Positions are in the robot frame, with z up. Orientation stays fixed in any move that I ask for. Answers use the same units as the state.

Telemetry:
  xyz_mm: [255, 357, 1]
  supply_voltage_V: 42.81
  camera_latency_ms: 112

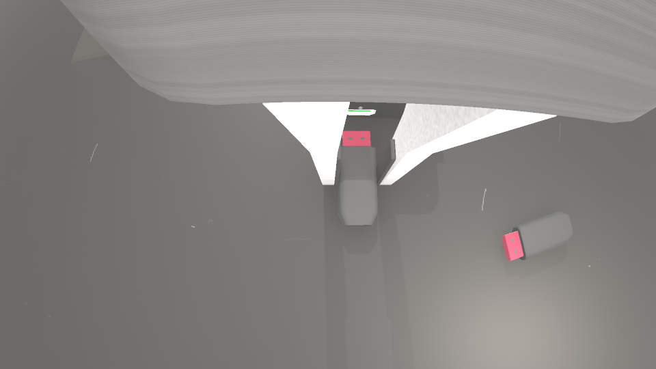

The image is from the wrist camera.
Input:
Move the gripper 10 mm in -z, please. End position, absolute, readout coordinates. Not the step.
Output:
[255, 357, -9]
